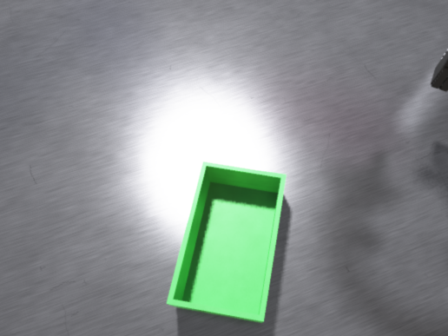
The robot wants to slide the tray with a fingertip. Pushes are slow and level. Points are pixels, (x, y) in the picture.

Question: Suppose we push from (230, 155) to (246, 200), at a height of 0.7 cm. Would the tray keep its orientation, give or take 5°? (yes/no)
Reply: no
